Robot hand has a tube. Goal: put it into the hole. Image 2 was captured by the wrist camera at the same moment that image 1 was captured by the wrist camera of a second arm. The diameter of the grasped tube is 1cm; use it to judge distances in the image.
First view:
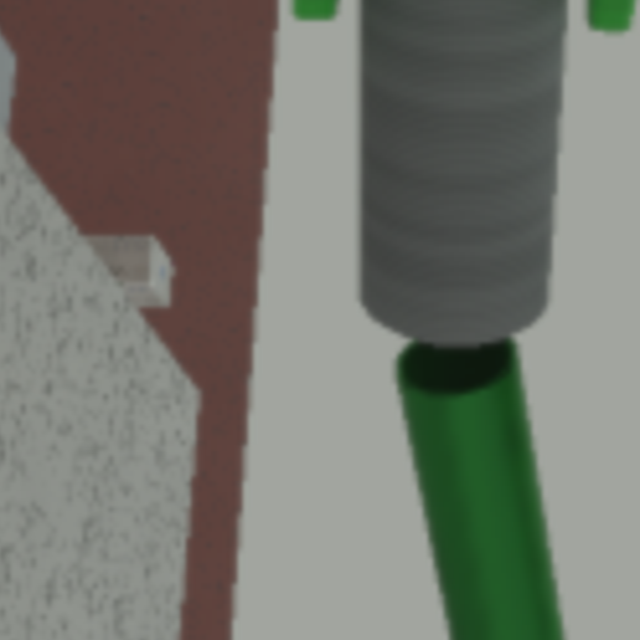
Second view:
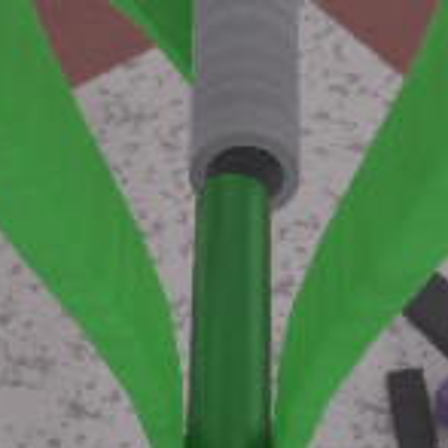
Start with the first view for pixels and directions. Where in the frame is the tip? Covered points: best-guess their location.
(456, 359)

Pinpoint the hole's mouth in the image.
(453, 291)

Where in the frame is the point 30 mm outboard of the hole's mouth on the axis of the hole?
(444, 579)

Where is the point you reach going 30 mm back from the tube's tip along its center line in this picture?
(507, 637)

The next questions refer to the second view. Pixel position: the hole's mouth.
(244, 177)

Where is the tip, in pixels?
(233, 207)

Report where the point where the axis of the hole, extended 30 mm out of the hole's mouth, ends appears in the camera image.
(243, 364)

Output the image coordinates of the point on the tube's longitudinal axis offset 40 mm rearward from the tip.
(229, 431)

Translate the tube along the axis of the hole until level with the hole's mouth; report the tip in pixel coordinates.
(233, 175)

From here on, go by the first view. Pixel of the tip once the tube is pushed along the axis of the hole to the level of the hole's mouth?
(458, 301)

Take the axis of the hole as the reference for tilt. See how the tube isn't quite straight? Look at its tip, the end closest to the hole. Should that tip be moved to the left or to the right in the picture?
Right

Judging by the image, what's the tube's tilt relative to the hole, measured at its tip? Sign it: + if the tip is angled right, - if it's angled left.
-10°

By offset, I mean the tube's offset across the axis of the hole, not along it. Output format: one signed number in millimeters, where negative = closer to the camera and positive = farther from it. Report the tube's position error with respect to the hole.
-1

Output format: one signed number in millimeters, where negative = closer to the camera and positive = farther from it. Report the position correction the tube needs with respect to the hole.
1

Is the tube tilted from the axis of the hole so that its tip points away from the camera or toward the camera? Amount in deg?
0°
